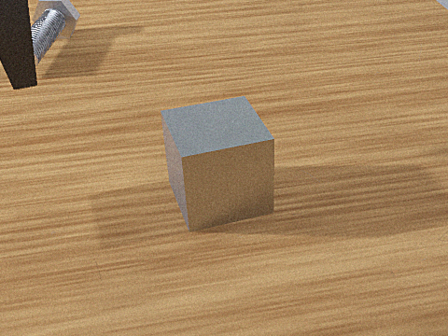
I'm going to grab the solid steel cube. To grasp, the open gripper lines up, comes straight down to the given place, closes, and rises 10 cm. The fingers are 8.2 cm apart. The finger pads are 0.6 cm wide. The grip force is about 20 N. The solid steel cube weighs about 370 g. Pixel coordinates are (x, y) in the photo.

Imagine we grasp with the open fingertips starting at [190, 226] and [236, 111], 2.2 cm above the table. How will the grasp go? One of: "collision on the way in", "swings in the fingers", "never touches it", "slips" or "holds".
holds
